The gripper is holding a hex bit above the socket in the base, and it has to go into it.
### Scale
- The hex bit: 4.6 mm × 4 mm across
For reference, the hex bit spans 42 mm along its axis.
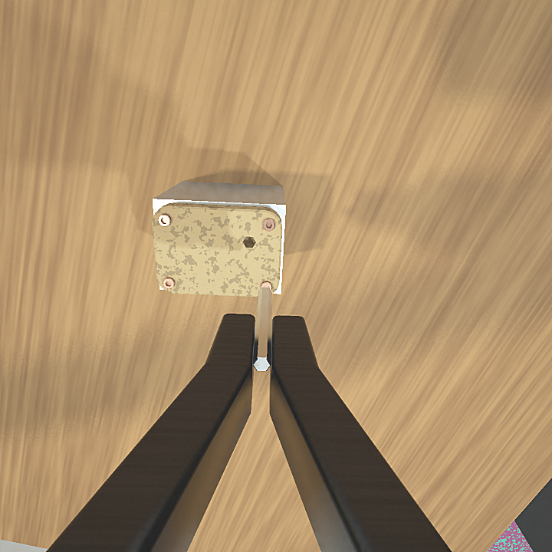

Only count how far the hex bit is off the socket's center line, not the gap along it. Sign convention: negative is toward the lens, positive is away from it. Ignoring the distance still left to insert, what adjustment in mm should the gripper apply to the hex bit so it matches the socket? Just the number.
-9.0
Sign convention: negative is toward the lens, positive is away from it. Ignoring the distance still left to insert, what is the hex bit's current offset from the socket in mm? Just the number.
9.0
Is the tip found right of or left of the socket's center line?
right
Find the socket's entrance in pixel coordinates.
(249, 242)
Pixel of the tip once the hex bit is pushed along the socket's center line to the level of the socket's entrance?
(266, 265)
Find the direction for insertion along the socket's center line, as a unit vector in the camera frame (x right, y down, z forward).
[-0.01, -0.38, 0.93]
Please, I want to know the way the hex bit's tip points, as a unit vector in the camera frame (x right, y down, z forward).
[0.00, -0.38, 0.93]
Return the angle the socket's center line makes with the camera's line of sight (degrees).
17°
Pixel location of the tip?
(265, 292)
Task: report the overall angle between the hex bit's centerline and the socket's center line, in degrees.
0°
